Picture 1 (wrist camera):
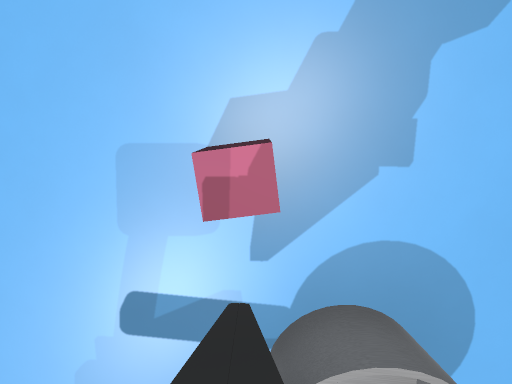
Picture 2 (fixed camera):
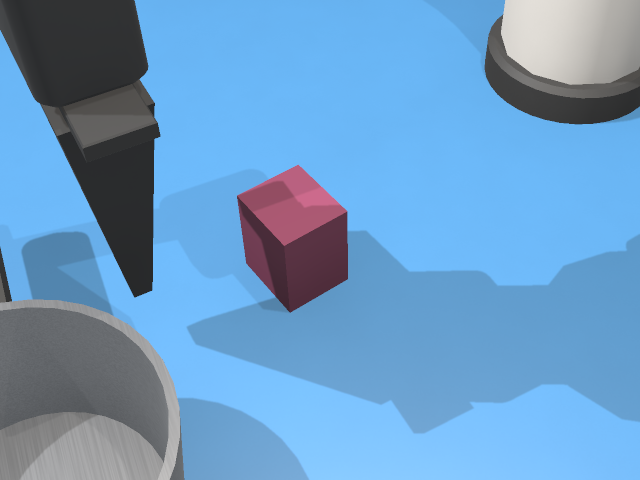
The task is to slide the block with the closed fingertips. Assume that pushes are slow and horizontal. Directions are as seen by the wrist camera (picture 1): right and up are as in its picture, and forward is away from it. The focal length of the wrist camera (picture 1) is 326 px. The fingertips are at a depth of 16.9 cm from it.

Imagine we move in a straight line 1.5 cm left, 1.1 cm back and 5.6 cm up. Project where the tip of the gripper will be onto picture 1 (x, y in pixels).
[208, 201]

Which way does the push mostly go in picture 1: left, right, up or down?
up

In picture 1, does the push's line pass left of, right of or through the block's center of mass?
Left of it

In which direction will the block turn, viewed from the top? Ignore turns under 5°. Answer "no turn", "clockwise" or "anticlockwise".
clockwise

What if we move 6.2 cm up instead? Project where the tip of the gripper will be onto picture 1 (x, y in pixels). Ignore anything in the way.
[239, 188]

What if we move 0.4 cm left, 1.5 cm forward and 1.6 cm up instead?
[234, 270]

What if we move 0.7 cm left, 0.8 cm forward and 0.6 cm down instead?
[226, 314]

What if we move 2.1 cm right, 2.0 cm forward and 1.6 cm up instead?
[277, 269]

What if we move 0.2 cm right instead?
[242, 308]
